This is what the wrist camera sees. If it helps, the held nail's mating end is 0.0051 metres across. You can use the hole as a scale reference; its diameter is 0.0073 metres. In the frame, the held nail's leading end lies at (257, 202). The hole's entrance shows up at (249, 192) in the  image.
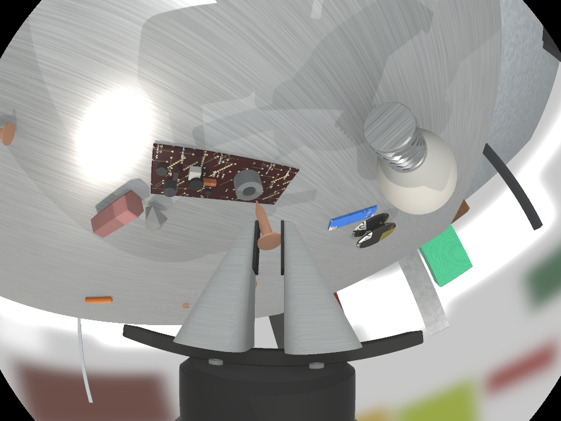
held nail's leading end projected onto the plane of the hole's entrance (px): (254, 191)
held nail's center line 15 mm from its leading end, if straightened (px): (263, 226)
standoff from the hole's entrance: 7.8 mm
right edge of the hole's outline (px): (256, 190)
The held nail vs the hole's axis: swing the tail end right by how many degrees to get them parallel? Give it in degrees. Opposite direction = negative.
-2
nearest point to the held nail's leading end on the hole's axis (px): (252, 203)
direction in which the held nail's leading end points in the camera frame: [-0.30, -0.70, 0.65]
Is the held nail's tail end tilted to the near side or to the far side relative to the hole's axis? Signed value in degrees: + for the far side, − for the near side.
-10
